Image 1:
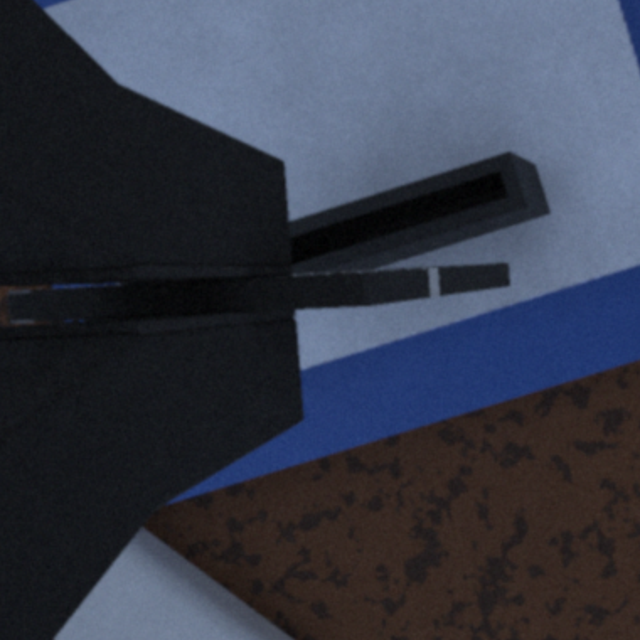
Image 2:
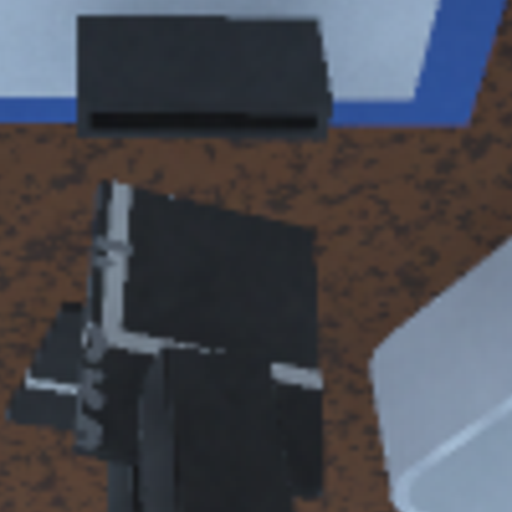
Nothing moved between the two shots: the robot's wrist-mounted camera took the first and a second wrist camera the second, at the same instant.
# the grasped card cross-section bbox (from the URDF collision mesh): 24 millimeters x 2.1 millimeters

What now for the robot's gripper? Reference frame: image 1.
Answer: Swing the grasped card's tail end 5° toward the camera, pivoting on its leading end. Roll it 14° counterclockwise, as seen from its tail end. Shift the grasped card 5 mm up in the image and 2 mm away from the camera. Then push it straight in.
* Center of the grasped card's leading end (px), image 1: (379, 281)
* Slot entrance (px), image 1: (382, 222)
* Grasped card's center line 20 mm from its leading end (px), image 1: (273, 290)
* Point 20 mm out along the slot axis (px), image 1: (304, 212)
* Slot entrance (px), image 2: (204, 122)
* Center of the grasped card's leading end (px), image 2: (206, 209)
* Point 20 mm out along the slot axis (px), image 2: (218, 269)
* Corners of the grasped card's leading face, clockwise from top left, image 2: (101, 177), (314, 227), (307, 239), (95, 190)
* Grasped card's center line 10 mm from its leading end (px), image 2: (205, 283)
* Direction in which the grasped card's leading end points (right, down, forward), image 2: [0.02, -0.74, 0.68]
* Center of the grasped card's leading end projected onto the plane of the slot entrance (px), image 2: (202, 158)
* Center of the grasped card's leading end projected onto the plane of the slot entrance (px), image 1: (403, 280)
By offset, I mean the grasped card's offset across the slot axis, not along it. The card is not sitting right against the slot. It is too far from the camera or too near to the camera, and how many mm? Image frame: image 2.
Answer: Too far from the camera, by 6 mm.
